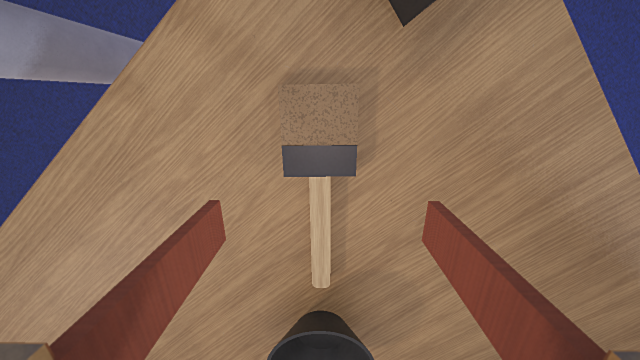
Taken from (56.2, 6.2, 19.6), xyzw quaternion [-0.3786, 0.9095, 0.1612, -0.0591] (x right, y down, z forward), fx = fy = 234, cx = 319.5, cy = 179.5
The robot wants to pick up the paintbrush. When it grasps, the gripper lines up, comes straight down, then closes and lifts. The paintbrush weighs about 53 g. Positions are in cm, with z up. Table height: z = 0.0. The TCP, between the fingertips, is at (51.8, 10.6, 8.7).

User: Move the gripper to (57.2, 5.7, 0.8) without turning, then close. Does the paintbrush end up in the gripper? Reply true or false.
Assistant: true

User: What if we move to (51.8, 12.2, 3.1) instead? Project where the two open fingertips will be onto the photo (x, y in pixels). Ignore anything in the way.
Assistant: (239, 196) and (377, 197)

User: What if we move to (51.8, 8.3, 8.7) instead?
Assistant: (250, 192) and (461, 193)

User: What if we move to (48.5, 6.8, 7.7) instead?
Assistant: (317, 207) and (507, 208)

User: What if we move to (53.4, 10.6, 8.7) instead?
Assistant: (197, 199) and (404, 200)

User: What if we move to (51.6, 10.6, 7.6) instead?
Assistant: (234, 213) and (419, 214)

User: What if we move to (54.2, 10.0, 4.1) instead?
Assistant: (227, 159) and (382, 159)

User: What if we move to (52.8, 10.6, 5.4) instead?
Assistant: (232, 185) and (394, 186)
